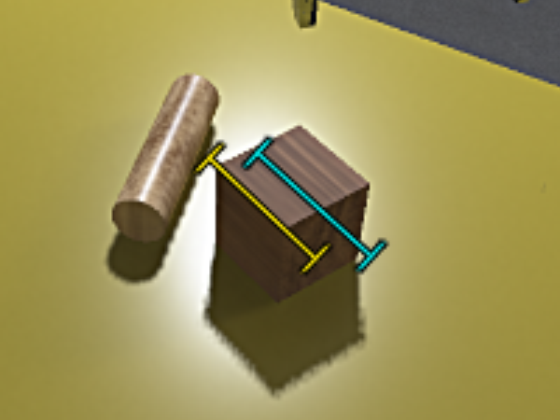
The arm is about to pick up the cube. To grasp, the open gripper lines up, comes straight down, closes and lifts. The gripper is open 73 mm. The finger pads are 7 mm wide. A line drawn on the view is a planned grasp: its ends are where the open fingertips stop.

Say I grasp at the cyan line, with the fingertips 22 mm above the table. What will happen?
It's held firmly, and lifts cleanly.
